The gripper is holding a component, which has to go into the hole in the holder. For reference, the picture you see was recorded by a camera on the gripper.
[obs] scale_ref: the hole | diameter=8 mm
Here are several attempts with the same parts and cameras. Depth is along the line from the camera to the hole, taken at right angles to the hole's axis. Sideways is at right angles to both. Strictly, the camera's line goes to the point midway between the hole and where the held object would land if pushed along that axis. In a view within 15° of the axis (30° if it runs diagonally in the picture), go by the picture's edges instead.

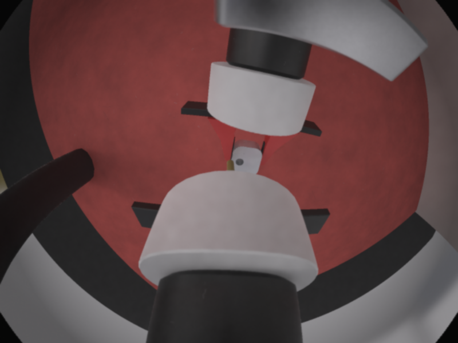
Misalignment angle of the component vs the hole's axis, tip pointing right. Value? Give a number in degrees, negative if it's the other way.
-3.6

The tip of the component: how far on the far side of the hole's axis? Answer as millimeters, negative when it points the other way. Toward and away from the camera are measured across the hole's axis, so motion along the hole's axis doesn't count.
-2.2
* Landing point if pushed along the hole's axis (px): (230, 160)

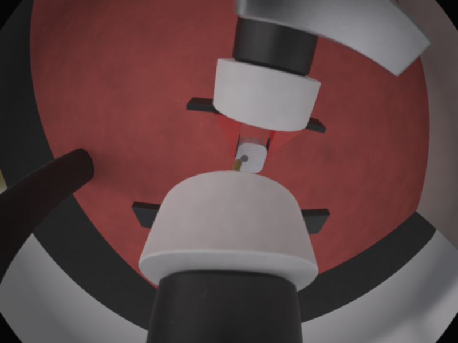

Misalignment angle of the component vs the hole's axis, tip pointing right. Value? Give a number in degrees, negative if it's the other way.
13.0

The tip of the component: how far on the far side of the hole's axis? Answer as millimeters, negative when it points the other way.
-1.0
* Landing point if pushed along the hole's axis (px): (238, 158)

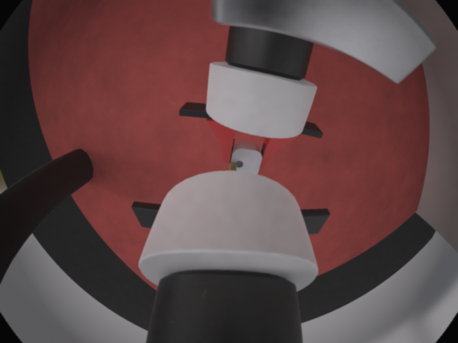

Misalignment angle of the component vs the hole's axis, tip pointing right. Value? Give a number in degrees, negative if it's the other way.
1.0
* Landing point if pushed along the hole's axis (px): (233, 164)

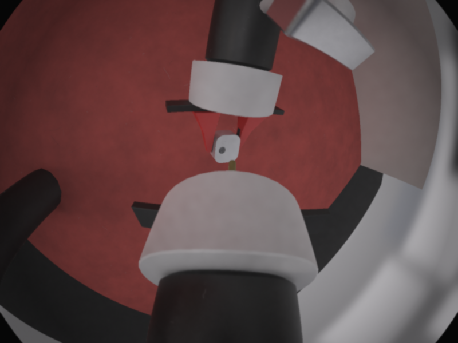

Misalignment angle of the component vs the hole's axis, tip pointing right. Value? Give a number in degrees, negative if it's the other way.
21.5

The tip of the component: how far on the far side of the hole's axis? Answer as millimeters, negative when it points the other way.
1.0
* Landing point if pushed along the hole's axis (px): (222, 151)

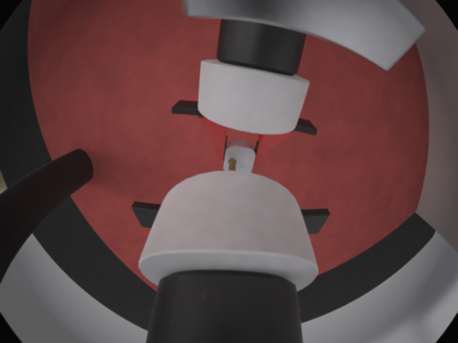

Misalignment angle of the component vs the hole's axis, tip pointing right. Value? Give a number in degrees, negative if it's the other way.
0.0

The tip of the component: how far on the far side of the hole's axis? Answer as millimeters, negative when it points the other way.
0.0
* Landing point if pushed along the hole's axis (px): (232, 161)
